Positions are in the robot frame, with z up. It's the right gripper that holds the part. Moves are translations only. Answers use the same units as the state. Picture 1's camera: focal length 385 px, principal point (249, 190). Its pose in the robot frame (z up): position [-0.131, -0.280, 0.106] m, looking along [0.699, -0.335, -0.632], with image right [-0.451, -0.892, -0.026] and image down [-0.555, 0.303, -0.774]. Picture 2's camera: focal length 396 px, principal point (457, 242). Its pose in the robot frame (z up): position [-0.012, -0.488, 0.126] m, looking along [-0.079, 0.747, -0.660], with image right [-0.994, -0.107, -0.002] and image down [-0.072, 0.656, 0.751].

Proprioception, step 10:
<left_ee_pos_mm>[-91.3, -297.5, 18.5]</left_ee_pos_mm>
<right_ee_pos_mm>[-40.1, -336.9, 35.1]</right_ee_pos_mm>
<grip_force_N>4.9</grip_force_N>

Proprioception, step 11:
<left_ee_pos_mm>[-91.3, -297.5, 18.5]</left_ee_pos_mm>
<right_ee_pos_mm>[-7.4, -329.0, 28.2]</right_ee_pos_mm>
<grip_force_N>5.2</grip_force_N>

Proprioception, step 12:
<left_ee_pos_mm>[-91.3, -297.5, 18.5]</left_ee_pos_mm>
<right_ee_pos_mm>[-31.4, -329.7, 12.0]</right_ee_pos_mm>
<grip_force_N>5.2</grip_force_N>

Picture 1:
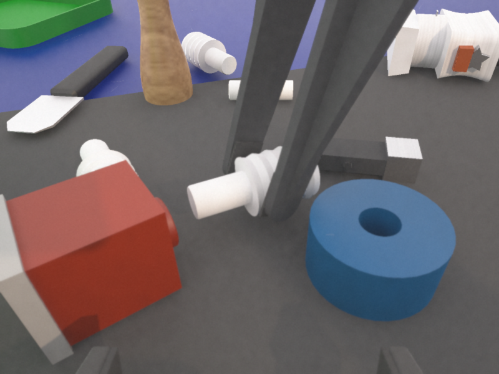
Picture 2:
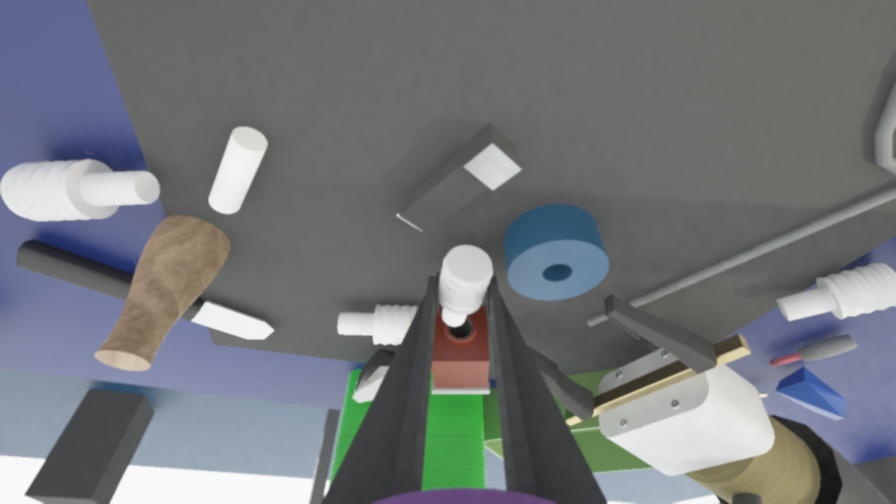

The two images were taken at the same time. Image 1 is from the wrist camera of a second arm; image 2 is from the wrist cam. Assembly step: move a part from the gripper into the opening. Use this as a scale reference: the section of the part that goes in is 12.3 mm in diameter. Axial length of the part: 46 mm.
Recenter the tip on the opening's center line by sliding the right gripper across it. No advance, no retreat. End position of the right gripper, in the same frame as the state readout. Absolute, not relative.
[-34.9, -330.1, 12.2]
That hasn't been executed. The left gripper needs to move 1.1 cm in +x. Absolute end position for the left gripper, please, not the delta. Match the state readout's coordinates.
[-80.3, -297.5, 18.5]
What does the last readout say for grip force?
5.2 N
